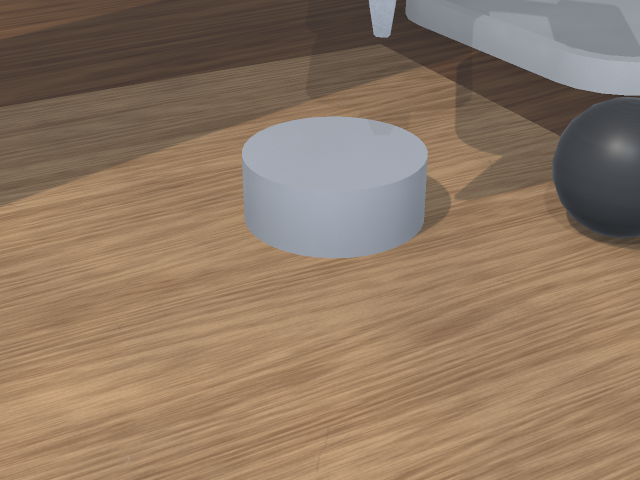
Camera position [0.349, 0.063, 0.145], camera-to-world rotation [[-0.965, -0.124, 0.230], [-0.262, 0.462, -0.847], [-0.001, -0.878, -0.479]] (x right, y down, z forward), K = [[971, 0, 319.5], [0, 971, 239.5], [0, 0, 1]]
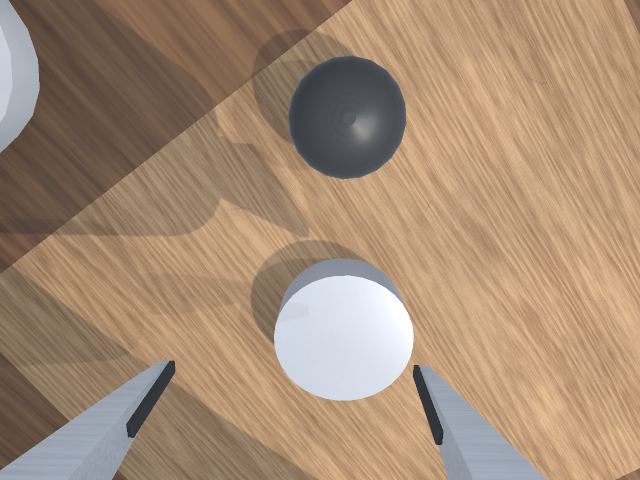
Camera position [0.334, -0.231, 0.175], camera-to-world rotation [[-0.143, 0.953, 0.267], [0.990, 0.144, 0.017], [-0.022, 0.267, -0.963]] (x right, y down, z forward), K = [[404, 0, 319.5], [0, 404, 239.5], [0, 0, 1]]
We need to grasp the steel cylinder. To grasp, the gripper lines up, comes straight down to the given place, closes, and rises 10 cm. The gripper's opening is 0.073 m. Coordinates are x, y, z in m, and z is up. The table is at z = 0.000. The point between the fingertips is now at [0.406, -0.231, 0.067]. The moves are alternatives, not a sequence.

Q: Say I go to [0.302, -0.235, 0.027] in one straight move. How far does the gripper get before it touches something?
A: All the way

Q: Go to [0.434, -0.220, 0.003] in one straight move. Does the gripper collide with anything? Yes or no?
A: Yes

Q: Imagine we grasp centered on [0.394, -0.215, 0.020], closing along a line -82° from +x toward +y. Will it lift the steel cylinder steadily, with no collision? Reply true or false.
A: false
